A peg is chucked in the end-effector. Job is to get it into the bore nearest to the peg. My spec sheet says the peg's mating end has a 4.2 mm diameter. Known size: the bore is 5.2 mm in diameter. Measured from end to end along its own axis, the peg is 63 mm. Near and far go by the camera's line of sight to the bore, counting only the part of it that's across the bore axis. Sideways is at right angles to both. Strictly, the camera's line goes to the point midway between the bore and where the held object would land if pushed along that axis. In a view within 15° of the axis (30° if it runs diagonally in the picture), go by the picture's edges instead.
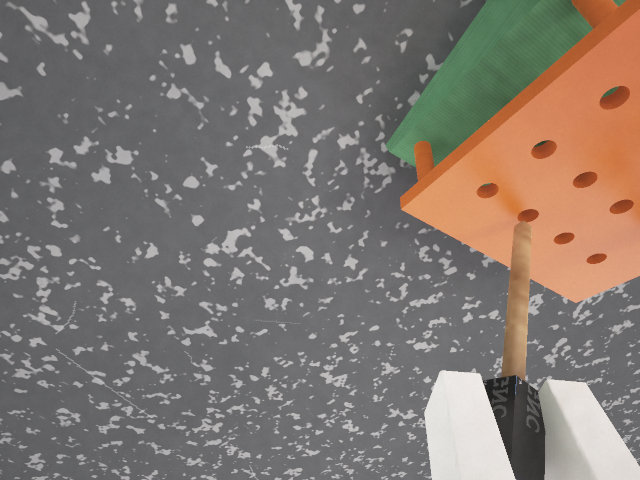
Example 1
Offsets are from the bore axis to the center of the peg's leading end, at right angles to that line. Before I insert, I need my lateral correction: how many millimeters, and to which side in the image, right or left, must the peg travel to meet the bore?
2 mm, right
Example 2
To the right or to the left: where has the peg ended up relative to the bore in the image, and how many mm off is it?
To the left, 2 mm
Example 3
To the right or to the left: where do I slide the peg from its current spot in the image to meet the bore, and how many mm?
To the right, 2 mm
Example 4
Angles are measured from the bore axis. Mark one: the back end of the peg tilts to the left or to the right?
left
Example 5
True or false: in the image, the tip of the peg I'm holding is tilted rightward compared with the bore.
True
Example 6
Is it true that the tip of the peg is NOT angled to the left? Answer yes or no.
yes
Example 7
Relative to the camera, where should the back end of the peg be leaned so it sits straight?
Away from the camera
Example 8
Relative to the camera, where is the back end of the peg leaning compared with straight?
Toward the camera
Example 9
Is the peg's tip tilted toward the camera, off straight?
No.
